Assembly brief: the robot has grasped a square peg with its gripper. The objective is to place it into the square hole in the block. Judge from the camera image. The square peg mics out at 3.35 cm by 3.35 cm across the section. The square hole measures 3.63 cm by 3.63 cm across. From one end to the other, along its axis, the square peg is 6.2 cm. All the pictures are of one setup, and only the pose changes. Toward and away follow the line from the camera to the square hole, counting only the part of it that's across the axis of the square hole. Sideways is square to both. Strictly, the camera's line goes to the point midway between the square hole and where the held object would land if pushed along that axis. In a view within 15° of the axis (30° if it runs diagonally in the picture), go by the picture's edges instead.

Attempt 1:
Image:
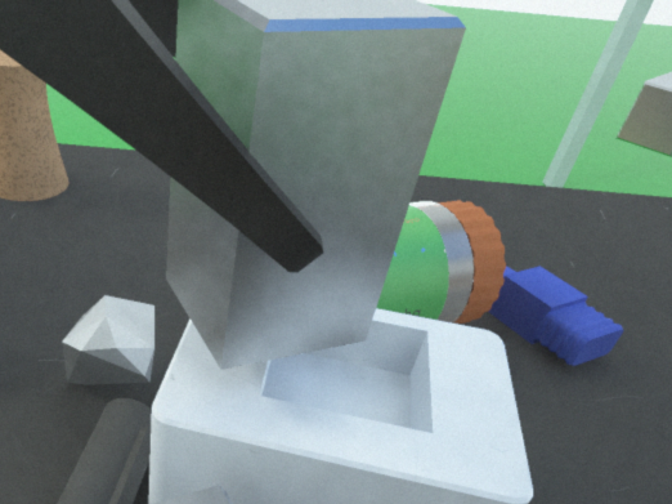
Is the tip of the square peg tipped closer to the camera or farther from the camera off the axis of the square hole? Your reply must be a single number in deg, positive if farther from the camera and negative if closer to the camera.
0
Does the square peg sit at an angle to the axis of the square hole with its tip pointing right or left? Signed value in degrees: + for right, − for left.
0
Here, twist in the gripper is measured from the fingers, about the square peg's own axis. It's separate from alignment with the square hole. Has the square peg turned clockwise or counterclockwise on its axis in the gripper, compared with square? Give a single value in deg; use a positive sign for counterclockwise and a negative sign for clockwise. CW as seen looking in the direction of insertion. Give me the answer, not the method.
+26
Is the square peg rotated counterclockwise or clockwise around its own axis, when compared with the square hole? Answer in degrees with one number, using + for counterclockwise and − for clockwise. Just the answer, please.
+35
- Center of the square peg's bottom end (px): (260, 312)

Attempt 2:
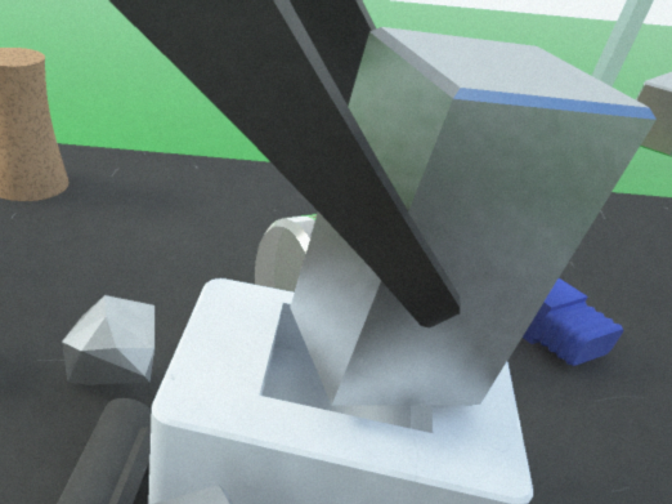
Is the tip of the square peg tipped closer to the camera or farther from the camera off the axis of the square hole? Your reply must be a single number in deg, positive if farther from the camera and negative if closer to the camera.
-2
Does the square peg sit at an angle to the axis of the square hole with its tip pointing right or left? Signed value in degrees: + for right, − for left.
-4
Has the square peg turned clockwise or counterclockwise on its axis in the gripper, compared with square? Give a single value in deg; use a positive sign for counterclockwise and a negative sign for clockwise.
+27
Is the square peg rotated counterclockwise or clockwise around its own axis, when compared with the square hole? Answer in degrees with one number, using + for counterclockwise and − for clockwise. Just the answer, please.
+22
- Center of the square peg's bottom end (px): (377, 357)

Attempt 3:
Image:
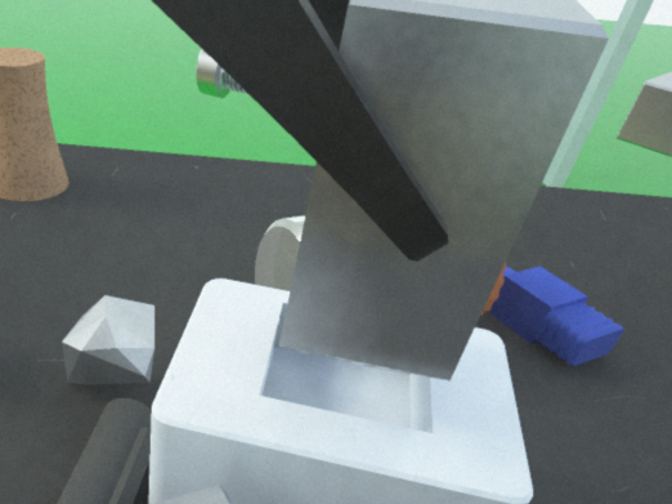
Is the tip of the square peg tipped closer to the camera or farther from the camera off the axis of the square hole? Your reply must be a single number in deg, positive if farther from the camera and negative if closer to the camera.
0
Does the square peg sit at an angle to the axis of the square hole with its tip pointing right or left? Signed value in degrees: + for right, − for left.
0
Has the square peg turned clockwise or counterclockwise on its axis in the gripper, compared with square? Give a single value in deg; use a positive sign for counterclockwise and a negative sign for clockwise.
0
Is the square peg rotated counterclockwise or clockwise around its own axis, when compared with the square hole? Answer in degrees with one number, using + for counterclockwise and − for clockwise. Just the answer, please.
0
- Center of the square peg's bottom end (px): (365, 319)

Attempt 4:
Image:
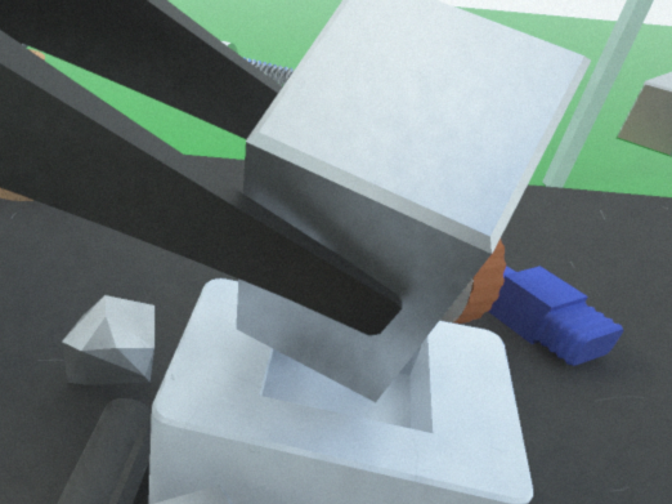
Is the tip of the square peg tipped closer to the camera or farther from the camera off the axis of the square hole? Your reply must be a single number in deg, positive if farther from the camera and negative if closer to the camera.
+29
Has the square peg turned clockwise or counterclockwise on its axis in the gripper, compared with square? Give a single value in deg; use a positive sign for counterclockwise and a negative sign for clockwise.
-16
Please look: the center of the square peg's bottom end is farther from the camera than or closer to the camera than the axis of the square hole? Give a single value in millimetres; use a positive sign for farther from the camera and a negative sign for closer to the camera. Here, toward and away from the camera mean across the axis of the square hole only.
+2.8
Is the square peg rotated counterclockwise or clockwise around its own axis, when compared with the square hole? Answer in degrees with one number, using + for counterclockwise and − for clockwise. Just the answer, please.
-17
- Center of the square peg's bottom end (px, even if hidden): (338, 305)

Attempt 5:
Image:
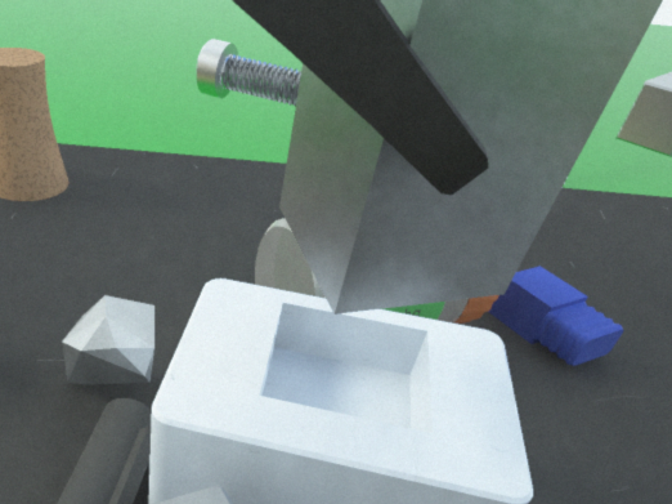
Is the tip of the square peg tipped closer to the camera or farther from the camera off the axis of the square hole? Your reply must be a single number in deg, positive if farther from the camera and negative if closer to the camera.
+7
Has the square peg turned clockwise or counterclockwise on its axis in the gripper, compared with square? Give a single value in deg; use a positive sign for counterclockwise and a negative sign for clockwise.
+26
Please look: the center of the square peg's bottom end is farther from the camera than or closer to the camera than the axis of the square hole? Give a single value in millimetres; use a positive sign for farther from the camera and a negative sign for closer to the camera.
+0.1
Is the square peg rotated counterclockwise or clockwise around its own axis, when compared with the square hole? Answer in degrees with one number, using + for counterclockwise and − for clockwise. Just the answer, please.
+26
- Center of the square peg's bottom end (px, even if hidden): (382, 252)

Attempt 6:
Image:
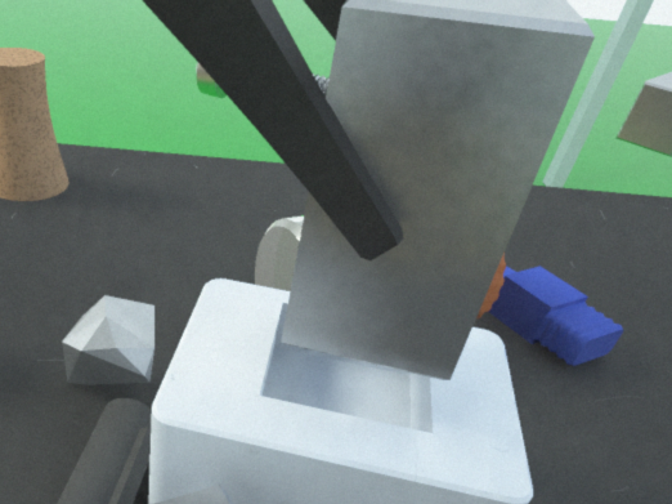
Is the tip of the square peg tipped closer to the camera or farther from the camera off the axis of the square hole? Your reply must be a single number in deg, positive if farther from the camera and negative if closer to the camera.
-1
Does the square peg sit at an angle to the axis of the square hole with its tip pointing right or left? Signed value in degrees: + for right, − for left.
+1
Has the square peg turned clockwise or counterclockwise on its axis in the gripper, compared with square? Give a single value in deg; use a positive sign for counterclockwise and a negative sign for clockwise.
+17
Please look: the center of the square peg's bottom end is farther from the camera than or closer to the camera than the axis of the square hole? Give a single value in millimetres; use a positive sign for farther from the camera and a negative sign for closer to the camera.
+1.7
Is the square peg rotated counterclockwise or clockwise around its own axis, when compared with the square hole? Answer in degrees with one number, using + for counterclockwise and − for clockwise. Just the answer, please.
-3
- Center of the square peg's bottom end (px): (369, 320)
